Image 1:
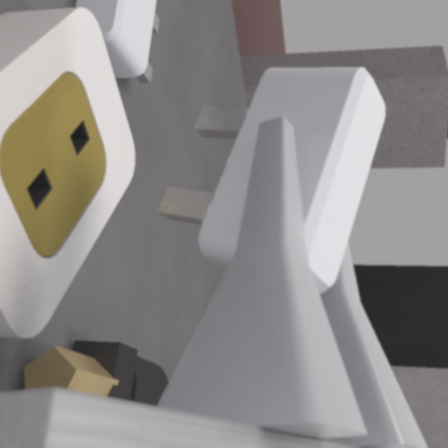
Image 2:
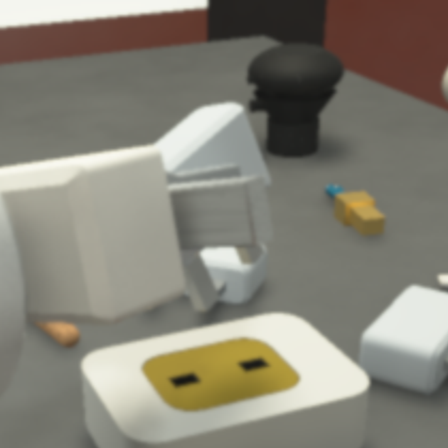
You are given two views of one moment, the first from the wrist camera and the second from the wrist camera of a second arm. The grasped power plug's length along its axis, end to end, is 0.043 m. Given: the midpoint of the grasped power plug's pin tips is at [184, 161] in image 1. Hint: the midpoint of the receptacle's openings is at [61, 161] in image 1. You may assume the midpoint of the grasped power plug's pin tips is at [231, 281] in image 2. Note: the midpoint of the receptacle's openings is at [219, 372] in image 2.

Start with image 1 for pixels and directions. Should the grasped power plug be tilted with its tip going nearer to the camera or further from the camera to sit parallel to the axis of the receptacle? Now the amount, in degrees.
21° nearer
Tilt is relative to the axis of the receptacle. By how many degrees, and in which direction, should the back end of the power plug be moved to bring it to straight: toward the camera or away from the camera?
21°, away from the camera
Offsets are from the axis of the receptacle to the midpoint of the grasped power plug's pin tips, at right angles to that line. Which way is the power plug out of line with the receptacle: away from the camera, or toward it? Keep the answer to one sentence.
It is out of line away from the camera.
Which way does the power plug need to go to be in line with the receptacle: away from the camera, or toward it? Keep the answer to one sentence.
It needs to go toward the camera.
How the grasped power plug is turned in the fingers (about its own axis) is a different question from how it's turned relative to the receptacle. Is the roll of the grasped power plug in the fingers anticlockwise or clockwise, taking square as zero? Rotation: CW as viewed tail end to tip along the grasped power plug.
clockwise
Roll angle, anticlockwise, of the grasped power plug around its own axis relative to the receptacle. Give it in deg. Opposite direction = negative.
27
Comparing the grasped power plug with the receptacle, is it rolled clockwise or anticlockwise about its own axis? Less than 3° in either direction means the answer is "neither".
anticlockwise
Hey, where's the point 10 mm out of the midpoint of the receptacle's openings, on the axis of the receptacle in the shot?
[100, 160]
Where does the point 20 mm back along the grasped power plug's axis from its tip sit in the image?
[255, 168]
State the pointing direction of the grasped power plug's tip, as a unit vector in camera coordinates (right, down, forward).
[-0.85, -0.10, 0.52]
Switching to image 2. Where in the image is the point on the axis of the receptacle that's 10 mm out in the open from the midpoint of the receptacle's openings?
[219, 342]
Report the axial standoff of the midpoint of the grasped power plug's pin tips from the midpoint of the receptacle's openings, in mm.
29.5
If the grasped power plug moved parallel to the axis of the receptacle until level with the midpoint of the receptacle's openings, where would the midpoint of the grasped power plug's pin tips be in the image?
[230, 373]
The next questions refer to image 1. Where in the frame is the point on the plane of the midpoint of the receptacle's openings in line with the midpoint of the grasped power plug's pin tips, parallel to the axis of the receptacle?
[68, 163]
